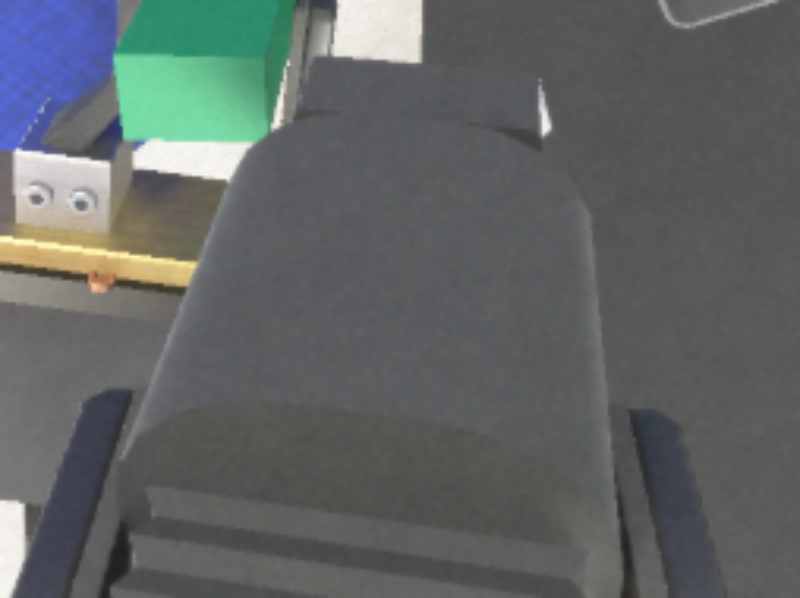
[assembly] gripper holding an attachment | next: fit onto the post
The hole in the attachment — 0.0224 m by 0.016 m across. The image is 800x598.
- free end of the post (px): (192, 99)
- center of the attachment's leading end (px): (422, 132)
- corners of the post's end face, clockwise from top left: (112, 54), (263, 58), (268, 143), (123, 139)
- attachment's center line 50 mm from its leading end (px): (365, 548)
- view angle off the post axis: 40 degrees
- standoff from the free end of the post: 7.2 mm
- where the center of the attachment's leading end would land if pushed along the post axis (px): (422, 98)
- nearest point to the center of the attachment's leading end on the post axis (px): (179, 133)
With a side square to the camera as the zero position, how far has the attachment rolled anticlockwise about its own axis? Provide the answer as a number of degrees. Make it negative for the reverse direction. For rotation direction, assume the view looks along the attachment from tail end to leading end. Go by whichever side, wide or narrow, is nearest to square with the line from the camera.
5
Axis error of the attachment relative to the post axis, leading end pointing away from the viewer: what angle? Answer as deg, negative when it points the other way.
-3
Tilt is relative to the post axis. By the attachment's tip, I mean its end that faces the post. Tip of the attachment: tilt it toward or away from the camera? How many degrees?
Away, 3°
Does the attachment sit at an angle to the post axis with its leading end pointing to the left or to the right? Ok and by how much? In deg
right, 5 degrees
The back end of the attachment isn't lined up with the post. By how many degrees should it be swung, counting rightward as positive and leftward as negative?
+5°
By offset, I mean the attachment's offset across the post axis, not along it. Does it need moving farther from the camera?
Yes.
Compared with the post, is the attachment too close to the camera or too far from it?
Too close
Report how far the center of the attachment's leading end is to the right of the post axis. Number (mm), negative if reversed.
32.1
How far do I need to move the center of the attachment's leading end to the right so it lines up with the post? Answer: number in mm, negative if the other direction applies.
-32.1
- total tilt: 6 degrees
